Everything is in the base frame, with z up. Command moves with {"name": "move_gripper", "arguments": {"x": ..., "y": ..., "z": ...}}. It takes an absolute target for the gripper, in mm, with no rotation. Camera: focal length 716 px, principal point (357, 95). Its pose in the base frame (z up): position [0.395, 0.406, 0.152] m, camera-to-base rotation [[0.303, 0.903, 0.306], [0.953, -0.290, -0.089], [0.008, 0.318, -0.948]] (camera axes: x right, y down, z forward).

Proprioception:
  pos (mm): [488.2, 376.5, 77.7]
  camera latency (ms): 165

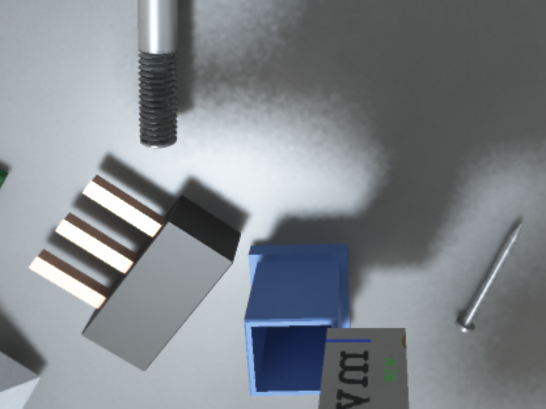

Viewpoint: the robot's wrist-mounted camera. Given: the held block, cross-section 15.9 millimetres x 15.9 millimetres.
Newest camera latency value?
165 ms
